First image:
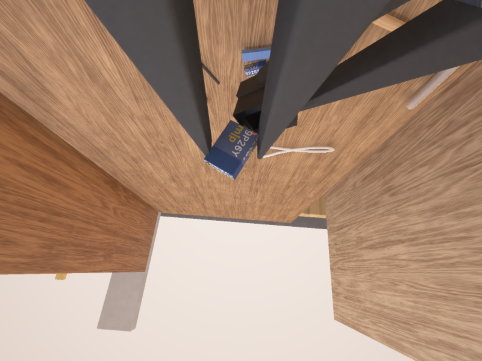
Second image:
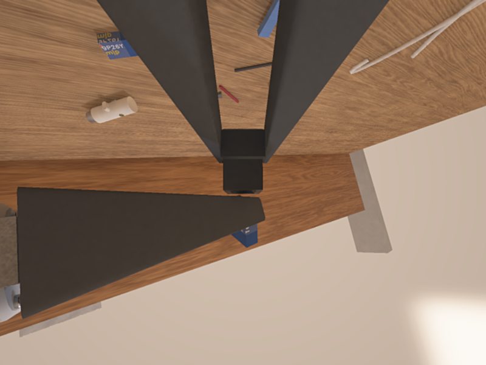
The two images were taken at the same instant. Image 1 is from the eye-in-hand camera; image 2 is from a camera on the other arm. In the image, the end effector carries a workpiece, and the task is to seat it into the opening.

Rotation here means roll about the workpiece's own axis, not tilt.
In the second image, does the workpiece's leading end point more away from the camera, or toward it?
toward

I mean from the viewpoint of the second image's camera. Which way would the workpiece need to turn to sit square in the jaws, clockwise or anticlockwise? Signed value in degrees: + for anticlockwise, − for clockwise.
8.7

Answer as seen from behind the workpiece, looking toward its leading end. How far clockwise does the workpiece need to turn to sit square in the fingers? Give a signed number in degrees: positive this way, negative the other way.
8.7

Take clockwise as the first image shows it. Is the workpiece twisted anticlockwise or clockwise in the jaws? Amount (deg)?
anticlockwise, 8.7 deg

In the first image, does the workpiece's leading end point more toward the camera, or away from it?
away
